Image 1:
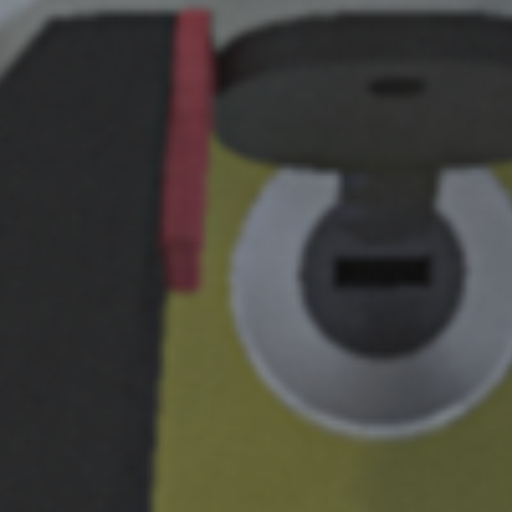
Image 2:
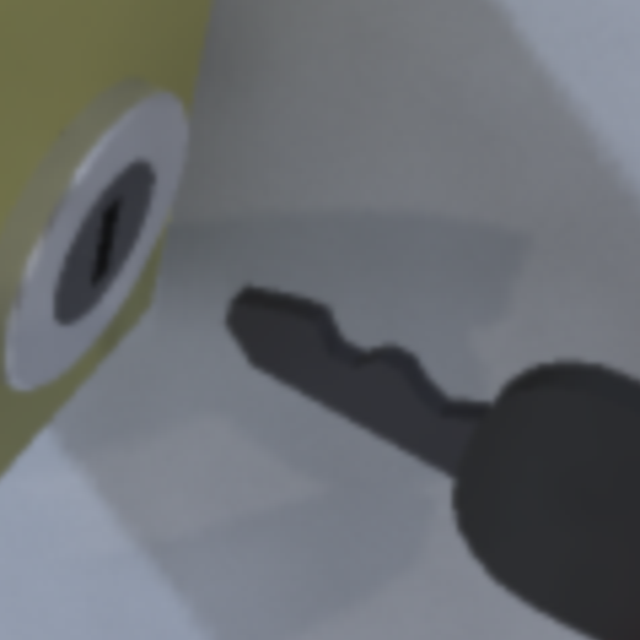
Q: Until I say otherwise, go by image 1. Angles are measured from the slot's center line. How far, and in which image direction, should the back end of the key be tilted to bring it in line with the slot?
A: 2.3° to the left

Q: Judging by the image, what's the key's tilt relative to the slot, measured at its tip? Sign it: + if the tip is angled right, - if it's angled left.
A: -2.3°

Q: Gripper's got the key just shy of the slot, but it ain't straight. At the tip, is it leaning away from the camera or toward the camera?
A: Away

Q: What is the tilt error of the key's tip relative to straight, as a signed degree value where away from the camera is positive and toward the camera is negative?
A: +3.6°

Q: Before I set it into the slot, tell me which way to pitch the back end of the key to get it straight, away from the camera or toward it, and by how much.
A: Away from the camera by 3.6°
